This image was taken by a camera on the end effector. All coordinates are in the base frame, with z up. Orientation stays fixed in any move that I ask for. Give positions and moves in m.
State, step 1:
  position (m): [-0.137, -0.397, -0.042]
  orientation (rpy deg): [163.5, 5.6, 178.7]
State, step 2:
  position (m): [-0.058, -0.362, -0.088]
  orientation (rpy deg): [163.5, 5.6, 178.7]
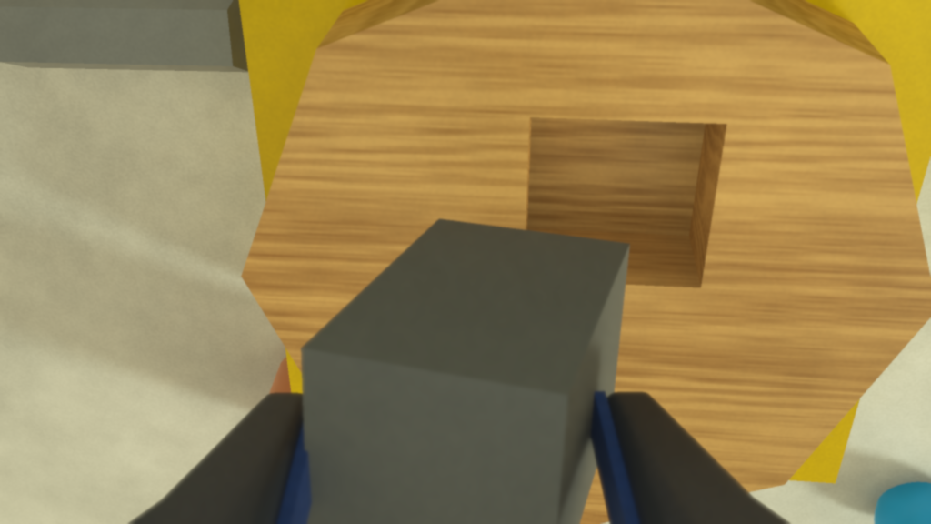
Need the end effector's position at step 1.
[-0.137, -0.397, -0.042]
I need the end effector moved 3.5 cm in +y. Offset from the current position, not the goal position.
[0.000, 0.035, 0.000]
